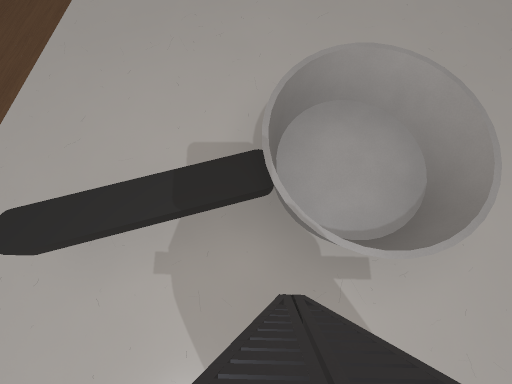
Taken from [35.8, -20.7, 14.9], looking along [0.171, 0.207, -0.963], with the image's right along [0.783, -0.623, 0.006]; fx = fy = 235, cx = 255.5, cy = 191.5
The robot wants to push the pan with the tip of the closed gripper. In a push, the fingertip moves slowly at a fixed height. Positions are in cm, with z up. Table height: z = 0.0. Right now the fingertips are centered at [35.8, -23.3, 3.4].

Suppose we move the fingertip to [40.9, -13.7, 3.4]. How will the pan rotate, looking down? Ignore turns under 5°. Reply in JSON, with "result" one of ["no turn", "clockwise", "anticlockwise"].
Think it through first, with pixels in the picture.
The push goes from [291, 305] to [249, 99].
In the picture, it goes mostly up.
The center of mass is at [339, 161]. Projected to the push's height, it's at [351, 147].
The push's line passes left of the center of mass.
Pushing up, left of the center of mass, turns it clockwise.
Answer: {"result": "clockwise"}

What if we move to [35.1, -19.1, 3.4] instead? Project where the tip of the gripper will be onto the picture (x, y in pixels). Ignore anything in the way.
[223, 238]
